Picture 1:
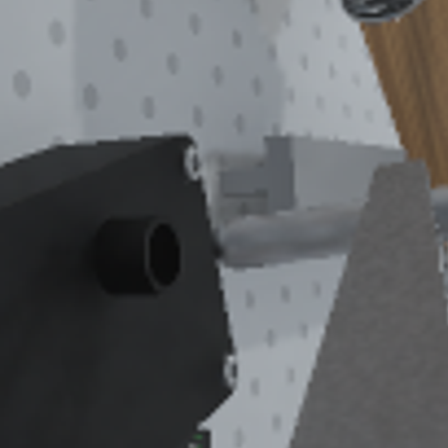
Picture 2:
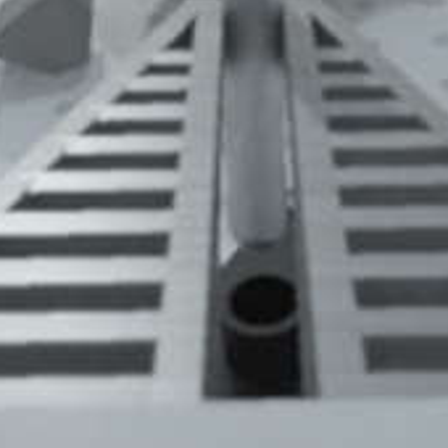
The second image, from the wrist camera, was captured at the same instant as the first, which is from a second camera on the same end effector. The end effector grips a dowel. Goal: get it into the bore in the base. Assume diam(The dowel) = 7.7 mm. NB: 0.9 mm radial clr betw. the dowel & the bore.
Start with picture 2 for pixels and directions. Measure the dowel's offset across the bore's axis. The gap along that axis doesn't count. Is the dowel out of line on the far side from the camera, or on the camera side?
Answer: On the far side from the camera, 1.1 mm.
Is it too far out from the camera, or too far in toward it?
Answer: Too far out from the camera, 1.1 mm.
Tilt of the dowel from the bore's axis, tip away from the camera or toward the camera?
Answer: Toward
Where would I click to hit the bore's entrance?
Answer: [263, 299]
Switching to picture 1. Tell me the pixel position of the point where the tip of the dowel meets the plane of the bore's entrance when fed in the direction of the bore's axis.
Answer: [167, 249]
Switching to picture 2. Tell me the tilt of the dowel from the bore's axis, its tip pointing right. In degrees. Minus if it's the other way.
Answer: -5
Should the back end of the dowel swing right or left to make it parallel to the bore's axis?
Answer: Left
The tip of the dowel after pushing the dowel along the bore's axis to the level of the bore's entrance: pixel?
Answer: [262, 294]
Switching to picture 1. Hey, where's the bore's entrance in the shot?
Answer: [164, 255]
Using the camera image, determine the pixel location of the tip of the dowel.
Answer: [213, 247]
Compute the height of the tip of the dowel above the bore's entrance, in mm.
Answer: 8.1 mm
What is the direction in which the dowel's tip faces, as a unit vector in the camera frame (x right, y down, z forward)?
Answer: [-0.98, 0.16, 0.11]
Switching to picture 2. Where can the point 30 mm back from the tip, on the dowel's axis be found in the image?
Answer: [253, 31]
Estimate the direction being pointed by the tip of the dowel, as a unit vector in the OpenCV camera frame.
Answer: [0.02, 0.96, 0.28]
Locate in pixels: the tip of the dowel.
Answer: [257, 246]
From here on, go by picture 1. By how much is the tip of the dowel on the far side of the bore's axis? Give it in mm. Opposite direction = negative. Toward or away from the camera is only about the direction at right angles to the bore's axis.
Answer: 0.7
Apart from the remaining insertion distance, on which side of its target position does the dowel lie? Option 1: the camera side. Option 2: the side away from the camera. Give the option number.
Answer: 2
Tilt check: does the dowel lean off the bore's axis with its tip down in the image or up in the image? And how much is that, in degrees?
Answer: Down, 5°
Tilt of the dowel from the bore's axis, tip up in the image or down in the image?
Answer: Down
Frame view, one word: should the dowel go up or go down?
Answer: down
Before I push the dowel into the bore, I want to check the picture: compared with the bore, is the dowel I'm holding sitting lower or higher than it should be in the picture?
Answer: higher
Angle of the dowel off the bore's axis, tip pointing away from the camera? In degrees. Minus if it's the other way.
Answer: -10
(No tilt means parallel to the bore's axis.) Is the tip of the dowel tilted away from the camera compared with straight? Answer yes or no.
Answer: no
